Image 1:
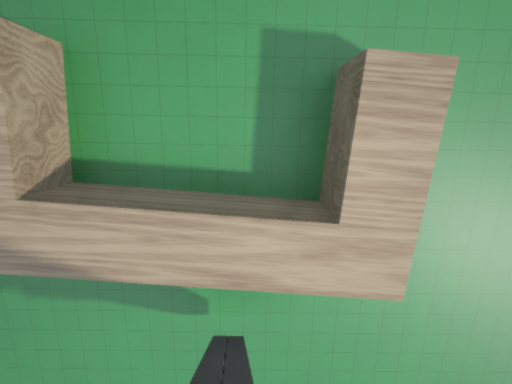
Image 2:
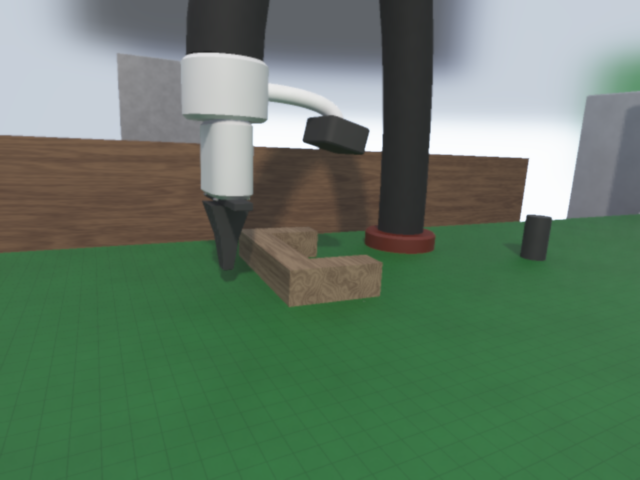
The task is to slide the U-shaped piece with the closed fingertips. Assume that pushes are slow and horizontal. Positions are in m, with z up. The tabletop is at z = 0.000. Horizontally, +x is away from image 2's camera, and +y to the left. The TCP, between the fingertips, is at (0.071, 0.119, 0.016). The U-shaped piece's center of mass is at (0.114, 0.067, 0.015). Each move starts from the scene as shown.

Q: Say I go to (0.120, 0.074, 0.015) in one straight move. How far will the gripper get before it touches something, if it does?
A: About 0.031 m

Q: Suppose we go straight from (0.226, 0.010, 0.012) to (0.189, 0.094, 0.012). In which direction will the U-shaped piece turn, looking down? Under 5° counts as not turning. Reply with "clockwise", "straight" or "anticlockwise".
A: anticlockwise

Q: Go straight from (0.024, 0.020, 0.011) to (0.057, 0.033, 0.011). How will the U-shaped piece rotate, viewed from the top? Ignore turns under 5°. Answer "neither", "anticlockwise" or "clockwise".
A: neither

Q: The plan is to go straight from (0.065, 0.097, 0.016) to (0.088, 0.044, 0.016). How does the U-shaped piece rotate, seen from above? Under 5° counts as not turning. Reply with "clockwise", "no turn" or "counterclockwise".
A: counterclockwise

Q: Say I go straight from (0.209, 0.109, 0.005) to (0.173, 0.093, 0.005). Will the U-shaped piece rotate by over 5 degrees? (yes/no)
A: no

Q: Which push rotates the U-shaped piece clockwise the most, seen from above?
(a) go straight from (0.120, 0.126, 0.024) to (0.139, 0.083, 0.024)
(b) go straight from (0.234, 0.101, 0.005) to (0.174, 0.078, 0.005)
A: (a)

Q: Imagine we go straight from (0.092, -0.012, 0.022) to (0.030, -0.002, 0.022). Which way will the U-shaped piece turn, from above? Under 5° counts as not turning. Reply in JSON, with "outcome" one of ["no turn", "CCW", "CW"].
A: {"outcome": "CW"}

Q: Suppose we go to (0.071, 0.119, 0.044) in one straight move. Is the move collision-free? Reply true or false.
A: true

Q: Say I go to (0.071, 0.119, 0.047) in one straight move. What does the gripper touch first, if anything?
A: Nothing

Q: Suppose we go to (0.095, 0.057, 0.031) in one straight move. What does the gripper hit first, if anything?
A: The U-shaped piece
